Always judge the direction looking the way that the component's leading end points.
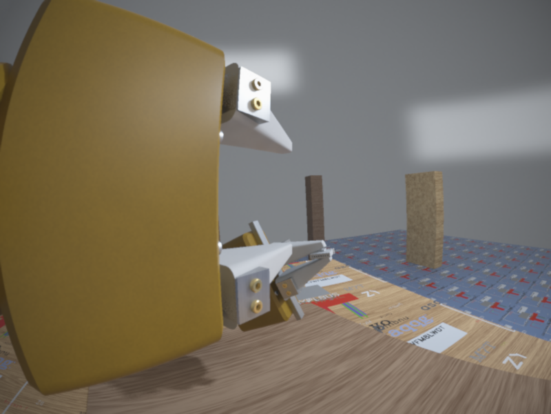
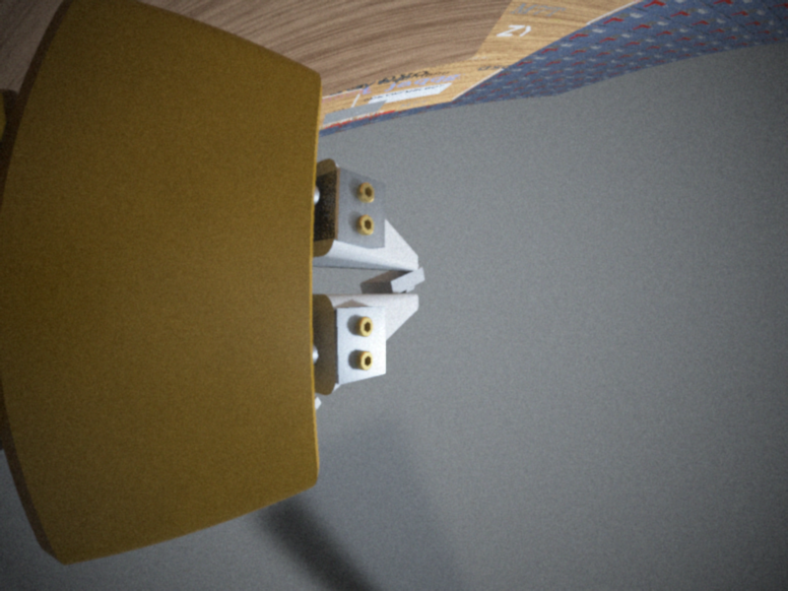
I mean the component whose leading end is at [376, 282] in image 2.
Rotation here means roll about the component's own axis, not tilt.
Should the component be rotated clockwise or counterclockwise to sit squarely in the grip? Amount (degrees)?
Clockwise, 17 deg
